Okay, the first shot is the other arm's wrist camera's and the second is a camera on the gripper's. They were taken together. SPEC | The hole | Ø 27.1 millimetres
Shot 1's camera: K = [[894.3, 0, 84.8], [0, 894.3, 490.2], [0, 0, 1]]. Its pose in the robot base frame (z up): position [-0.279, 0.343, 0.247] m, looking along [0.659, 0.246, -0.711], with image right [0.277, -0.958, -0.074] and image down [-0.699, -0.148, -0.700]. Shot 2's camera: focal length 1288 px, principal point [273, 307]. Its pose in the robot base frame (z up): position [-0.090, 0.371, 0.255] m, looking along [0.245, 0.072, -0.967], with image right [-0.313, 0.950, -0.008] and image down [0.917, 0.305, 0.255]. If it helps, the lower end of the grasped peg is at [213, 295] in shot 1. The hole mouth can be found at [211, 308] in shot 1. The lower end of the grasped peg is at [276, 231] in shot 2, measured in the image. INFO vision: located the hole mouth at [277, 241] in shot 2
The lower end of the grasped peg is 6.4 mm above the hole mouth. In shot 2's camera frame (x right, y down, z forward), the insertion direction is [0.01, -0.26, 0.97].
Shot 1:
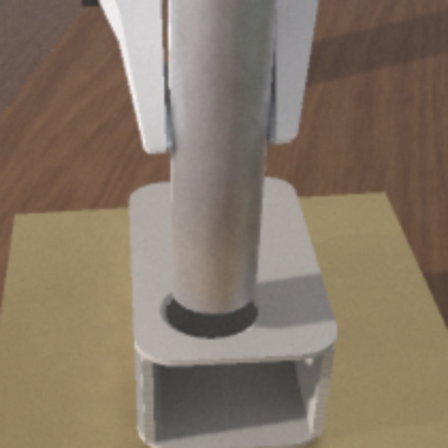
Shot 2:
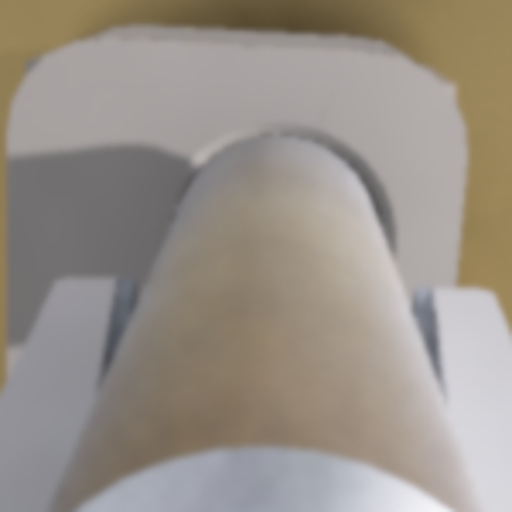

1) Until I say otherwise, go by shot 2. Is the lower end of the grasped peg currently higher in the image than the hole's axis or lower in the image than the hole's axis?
higher

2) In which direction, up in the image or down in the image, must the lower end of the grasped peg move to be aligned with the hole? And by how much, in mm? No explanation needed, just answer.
down, 2.6 mm
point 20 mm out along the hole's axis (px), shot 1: [213, 248]
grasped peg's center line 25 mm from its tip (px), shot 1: [216, 214]
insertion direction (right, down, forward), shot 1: [0.07, 0.70, 0.71]
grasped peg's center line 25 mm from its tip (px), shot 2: [275, 280]
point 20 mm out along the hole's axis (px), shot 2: [276, 278]
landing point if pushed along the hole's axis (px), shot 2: [276, 221]
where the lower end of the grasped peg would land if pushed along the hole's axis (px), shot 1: [212, 313]

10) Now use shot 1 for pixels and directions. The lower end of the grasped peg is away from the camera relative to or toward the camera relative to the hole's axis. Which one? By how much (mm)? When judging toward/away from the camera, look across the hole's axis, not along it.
toward, 2.5 mm

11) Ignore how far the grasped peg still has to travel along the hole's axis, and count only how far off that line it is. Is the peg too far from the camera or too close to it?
Too close to the camera, by 2.5 mm.
